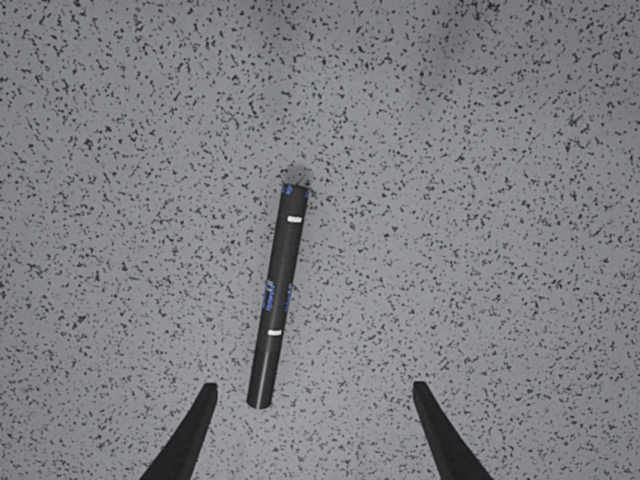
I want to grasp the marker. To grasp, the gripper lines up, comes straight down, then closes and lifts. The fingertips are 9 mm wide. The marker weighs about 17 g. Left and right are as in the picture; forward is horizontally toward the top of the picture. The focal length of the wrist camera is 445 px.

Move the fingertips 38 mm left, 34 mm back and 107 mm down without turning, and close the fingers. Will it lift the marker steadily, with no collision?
No
